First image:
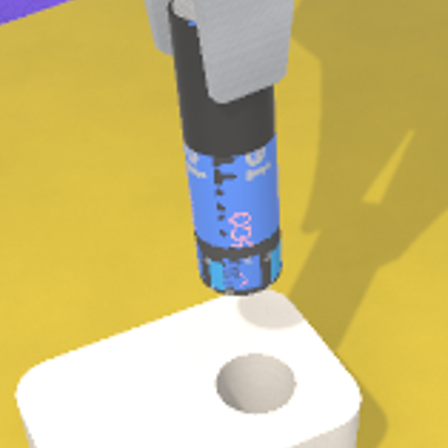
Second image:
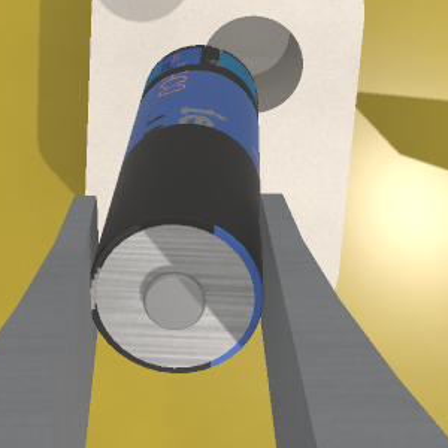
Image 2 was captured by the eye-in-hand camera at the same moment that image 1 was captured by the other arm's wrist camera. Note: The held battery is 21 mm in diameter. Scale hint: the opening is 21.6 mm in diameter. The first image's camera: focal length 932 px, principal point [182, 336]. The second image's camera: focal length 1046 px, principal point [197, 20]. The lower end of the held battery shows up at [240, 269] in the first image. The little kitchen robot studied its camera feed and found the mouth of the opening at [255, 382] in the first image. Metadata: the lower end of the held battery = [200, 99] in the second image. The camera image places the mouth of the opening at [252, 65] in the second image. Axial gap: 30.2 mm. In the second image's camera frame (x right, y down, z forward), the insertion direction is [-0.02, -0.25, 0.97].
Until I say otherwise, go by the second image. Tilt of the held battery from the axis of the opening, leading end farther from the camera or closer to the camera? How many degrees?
0 degrees
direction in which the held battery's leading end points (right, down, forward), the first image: [0.11, 0.73, 0.68]
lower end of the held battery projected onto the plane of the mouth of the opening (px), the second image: [196, 53]
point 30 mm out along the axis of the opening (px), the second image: [264, 112]
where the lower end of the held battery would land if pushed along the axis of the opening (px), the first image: [241, 351]

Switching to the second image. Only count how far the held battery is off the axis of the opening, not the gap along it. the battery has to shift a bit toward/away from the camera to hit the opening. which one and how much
away, 4.6 mm

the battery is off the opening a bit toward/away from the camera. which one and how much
toward, 4.6 mm
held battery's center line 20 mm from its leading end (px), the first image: [235, 204]

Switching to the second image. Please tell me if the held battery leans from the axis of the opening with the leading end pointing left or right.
right
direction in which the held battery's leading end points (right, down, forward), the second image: [0.05, -0.26, 0.96]
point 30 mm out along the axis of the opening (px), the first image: [255, 301]
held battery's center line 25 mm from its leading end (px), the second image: [193, 151]

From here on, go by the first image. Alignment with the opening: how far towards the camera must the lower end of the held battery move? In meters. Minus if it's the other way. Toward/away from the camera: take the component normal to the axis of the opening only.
+0.0114

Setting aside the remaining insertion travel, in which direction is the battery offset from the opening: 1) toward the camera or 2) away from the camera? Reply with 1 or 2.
2
